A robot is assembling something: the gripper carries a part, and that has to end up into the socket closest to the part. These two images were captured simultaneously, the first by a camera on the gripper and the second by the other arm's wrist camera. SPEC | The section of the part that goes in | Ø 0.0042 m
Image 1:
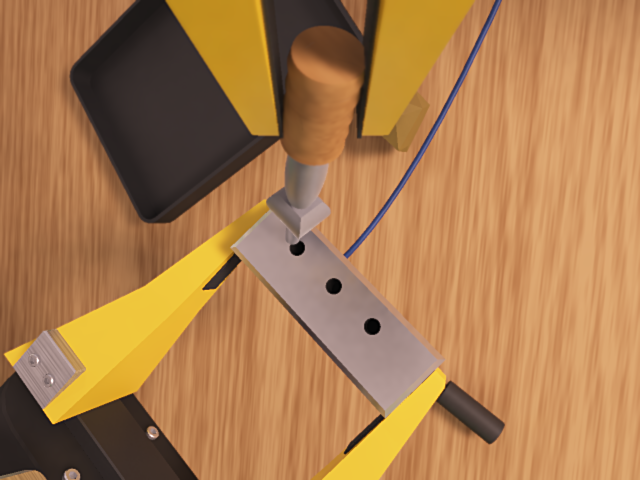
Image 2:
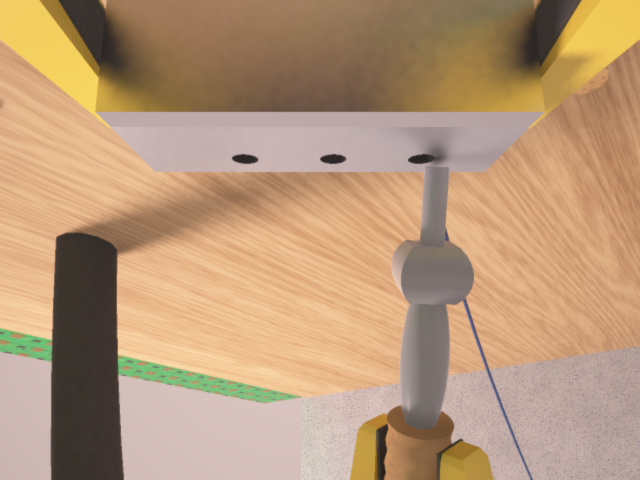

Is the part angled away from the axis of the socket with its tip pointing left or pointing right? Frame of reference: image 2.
right
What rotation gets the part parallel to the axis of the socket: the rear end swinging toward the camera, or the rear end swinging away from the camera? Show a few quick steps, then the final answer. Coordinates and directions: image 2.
If it were straight, the part would be seen about 70° from end-on
It's seen about 91° from end-on
Its rear end leans 91 - 70 = 21° away from the camera, so its tip points toward the camera
Final answer: toward
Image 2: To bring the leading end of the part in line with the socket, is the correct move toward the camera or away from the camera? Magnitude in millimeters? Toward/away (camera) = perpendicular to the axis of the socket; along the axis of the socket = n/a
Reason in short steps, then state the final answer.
Image 2: tip at (437, 166), socket at (421, 159)
Image 1: tip at (292, 237), socket at (297, 248)
Let g be the gap along the axis, d the offset away from image 2's camera, and s the offset to the right in image 2
s ≈ 2.5 mm
In image 2 it looks 1.5 mm out along the axis: 0.93 g + 0.35 d - 0.01 s = 1.5
In image 1 it looks -1.4 mm across the axis (down is positive): -1.0 d + 0.09 s = -1.4
Solving: g = 1.0 mm, d = 1.6 mm
Final answer: toward, 1.6 mm
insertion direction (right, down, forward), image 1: [0.16, 0.17, 0.97]
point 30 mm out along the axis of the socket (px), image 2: (429, 340)
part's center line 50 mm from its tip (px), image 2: (419, 434)
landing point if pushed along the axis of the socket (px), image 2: (436, 161)
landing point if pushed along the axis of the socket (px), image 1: (293, 238)
